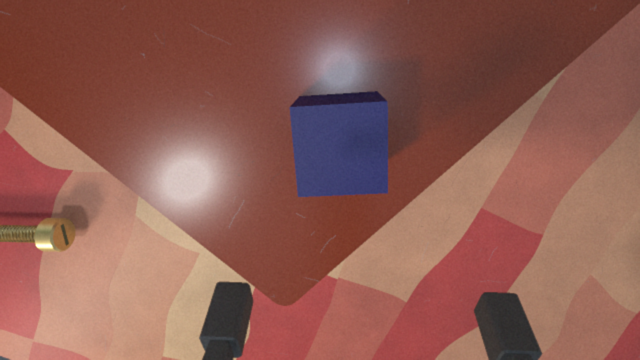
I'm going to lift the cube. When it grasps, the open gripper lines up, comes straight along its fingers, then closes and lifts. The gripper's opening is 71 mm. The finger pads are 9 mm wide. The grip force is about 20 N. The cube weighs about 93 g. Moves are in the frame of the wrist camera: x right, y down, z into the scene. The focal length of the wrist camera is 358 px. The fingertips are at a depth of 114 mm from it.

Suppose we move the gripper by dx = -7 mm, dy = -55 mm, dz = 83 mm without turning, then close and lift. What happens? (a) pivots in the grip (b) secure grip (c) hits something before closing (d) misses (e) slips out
b

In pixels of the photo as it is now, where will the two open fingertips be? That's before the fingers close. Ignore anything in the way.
(268, 145) and (397, 148)
